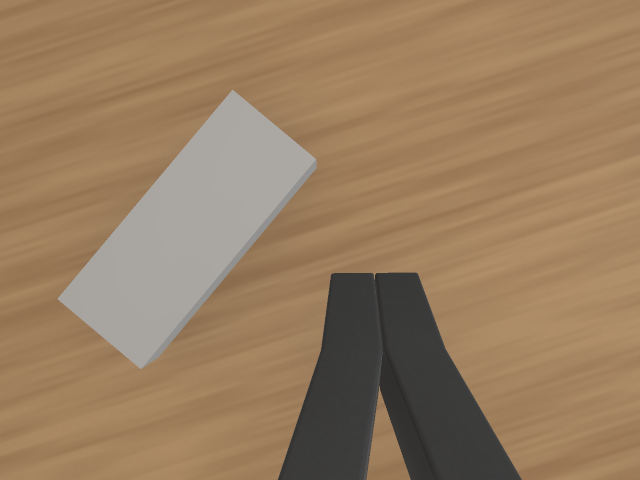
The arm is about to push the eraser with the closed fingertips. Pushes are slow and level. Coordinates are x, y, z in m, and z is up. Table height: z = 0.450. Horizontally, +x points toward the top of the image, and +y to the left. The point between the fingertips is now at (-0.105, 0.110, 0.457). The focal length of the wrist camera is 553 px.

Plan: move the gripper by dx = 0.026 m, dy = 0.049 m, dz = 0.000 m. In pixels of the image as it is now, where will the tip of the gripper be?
(124, 165)

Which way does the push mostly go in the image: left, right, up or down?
left

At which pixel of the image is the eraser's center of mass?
(193, 229)

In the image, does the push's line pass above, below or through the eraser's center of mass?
Above it

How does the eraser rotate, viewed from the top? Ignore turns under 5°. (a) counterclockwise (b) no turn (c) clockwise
a
